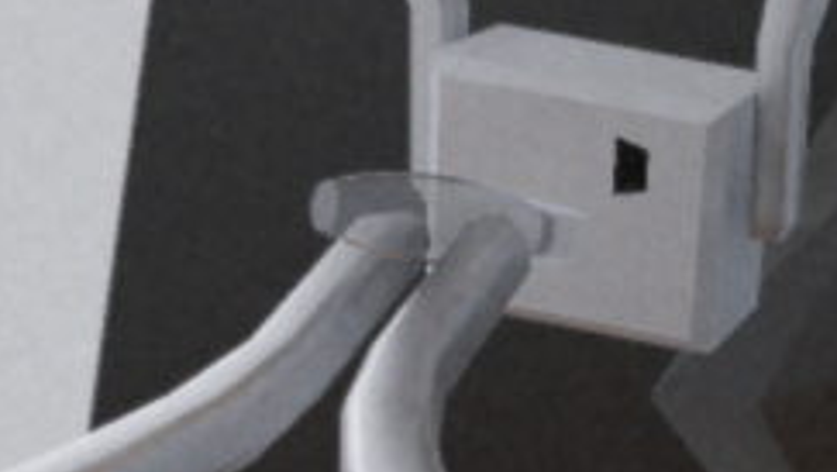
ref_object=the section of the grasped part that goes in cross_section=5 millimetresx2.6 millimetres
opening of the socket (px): (630, 168)
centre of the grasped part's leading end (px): (576, 237)
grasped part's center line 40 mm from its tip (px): (379, 212)
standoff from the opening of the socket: 11.2 mm
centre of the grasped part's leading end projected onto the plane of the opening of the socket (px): (625, 203)
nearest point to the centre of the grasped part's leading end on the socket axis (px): (581, 200)
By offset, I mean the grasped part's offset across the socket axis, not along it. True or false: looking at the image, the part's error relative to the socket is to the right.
False
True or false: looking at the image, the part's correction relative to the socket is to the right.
True
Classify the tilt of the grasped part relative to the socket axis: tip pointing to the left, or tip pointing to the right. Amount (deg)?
left, 5 degrees
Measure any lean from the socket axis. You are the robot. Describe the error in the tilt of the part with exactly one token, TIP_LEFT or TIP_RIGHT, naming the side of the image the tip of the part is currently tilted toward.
TIP_LEFT
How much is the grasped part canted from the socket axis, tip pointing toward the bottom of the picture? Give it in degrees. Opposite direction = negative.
18
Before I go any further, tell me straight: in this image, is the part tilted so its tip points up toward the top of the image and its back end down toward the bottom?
No
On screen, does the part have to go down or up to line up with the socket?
Up
